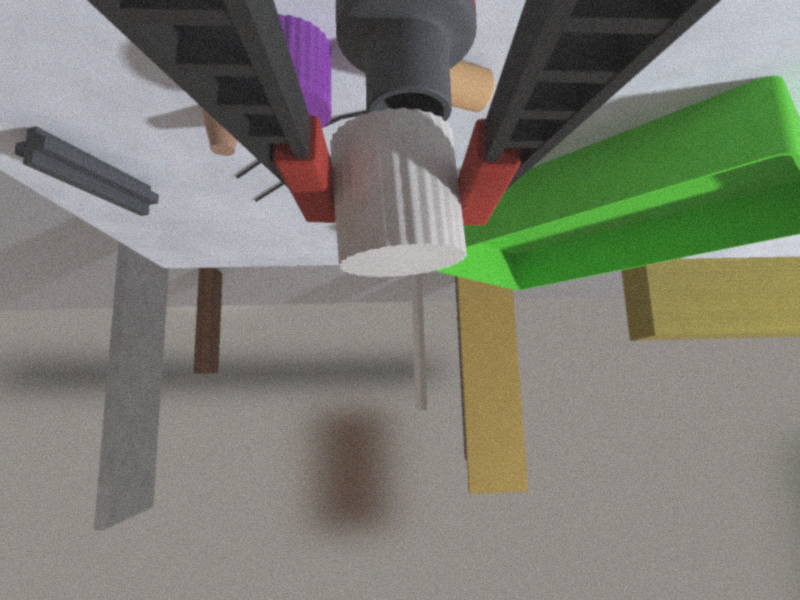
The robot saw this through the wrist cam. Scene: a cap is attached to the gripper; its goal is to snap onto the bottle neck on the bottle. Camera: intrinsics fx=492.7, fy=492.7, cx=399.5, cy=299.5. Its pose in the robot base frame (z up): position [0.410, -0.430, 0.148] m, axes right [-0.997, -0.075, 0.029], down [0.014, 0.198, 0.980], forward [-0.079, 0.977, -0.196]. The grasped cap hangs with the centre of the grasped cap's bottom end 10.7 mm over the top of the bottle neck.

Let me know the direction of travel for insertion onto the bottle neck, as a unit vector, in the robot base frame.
[0.00, 0.00, -1.00]

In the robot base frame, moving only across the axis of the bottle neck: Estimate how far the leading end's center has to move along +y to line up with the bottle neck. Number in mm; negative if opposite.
6.1

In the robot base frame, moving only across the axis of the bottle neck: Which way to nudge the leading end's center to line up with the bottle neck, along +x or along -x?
-x

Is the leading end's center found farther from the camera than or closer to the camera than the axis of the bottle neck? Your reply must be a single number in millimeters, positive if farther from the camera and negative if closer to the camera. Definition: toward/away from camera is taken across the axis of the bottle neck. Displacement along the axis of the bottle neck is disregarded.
-6.6

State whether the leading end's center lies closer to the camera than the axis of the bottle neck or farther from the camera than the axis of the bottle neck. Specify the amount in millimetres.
6.6 mm closer

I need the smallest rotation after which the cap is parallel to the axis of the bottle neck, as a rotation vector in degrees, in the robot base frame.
[2, 4, 0]

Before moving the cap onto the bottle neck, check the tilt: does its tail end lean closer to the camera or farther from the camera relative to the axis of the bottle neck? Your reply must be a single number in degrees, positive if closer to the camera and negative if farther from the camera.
-2

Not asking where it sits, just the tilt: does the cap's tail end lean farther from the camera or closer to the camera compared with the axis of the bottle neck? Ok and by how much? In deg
2° farther

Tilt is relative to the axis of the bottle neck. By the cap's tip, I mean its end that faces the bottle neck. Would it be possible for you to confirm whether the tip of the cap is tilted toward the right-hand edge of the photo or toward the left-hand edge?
It is tilted toward the left-hand edge.

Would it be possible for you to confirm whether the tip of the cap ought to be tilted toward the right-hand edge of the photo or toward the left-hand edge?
It ought to be tilted toward the right-hand edge.
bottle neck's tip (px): [409, 113]
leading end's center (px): [391, 141]
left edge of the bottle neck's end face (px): [368, 115]
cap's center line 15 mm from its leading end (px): [397, 207]
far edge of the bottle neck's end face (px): [409, 135]
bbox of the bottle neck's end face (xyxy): [368, 88, 450, 135]
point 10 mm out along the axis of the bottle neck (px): [410, 153]
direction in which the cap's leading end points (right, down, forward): [-0.09, -0.98, 0.16]
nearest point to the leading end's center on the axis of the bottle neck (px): [410, 155]
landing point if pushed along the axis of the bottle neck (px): [390, 97]
